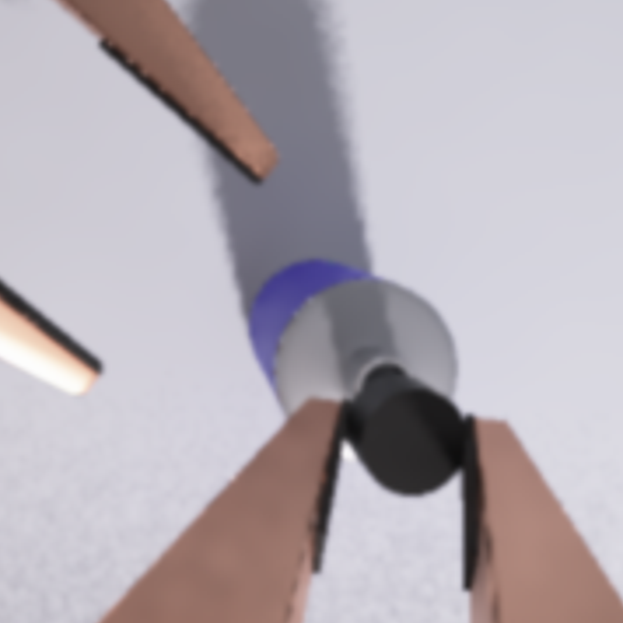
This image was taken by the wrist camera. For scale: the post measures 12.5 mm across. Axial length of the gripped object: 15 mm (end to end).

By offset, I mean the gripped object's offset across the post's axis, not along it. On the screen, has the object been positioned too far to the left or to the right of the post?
It has been positioned too far to the left.
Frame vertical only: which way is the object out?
Toward the bottom
